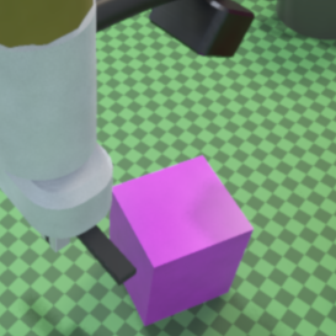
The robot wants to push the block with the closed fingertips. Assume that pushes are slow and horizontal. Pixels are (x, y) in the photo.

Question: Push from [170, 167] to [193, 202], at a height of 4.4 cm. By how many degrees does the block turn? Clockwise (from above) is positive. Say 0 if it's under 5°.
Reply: 27
